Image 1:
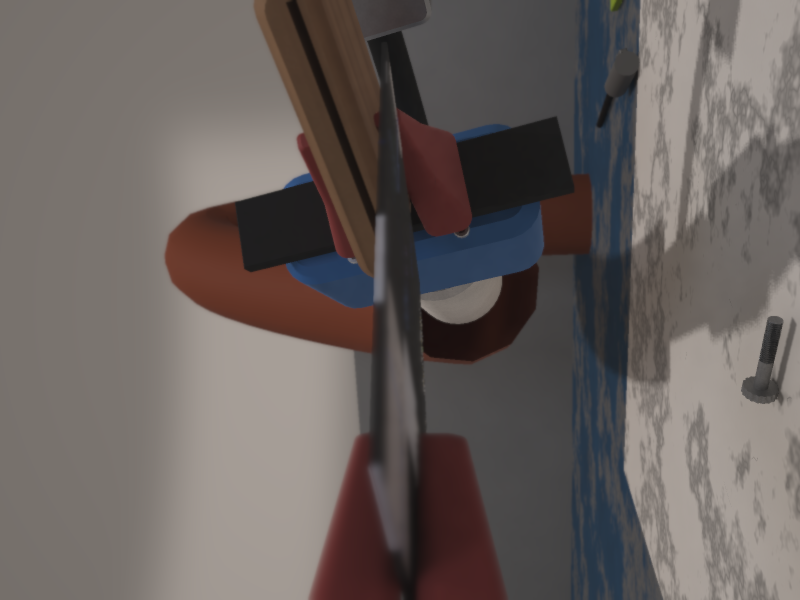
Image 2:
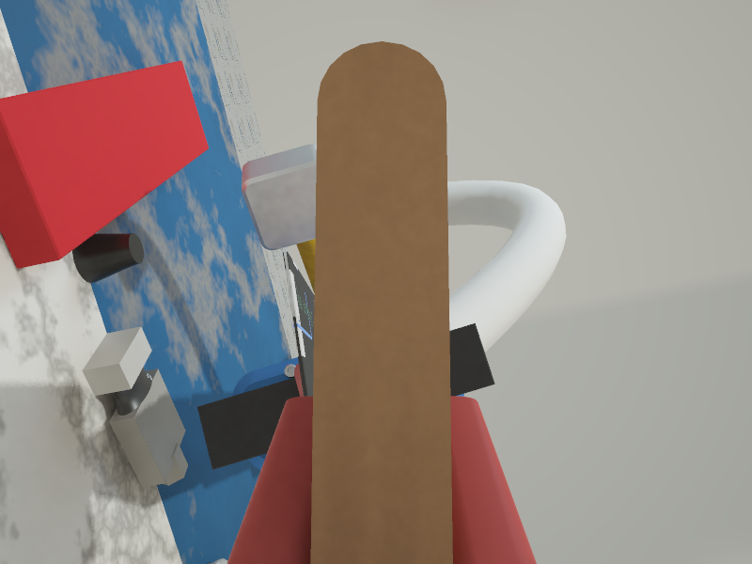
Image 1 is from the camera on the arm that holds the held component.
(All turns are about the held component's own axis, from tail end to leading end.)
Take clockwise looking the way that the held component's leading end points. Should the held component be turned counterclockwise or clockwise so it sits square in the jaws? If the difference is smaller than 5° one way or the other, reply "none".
clockwise

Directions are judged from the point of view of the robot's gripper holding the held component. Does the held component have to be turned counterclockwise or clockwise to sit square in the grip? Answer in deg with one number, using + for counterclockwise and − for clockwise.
-7
